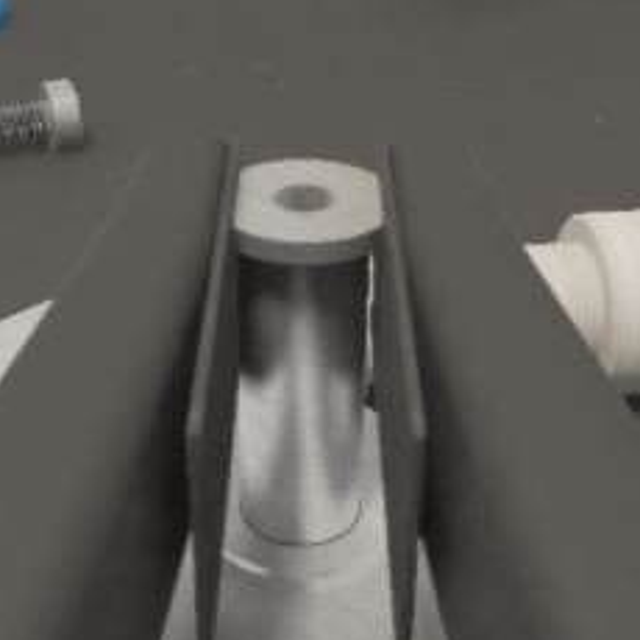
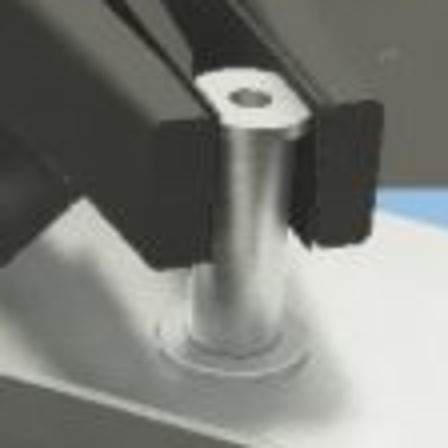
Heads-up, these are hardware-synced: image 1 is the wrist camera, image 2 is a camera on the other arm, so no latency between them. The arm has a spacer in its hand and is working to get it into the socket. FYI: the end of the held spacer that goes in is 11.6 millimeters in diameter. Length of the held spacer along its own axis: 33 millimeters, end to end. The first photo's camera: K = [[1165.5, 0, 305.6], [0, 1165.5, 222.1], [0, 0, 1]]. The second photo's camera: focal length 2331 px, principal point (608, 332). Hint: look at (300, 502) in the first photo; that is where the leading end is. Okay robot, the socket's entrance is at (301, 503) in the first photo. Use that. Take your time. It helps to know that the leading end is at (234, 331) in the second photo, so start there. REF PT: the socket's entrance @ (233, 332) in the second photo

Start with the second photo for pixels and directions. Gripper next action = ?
It's lined up and straight, so slide it straight in.
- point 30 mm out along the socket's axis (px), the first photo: (302, 230)
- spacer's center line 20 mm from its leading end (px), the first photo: (303, 327)
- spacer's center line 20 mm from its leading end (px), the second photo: (243, 193)
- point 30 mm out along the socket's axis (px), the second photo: (249, 121)
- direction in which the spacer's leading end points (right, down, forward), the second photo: [-0.14, 0.85, 0.51]
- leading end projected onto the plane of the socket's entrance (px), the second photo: (234, 332)
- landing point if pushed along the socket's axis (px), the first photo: (300, 503)

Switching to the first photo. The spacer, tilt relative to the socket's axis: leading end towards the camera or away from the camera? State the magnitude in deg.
0.2° towards
